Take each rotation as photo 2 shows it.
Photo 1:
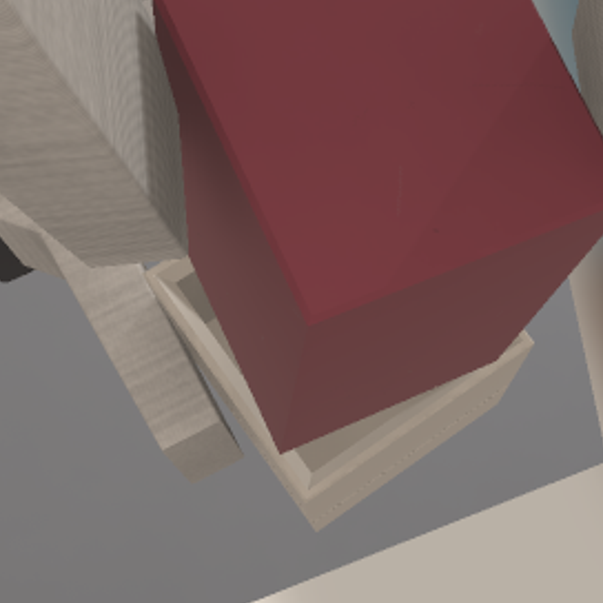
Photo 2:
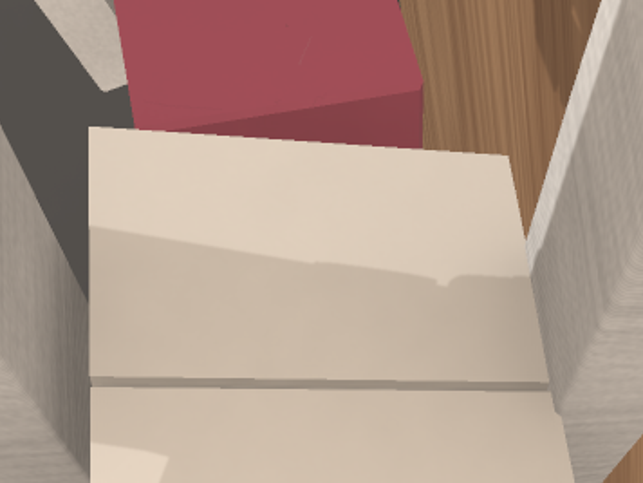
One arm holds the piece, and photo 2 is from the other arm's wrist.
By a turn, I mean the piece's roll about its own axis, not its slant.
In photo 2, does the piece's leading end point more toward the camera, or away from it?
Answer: toward
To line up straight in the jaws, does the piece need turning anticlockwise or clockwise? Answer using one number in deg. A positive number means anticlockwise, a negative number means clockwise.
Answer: 19
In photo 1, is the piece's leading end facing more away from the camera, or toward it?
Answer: away
